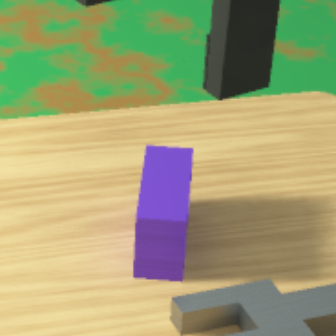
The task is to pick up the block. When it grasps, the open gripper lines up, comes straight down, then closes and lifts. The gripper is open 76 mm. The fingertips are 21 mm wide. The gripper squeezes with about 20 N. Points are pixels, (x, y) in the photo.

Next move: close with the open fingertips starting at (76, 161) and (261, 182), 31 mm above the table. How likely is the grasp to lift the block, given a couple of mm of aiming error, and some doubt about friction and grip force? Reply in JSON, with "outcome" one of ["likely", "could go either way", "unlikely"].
{"outcome": "unlikely"}
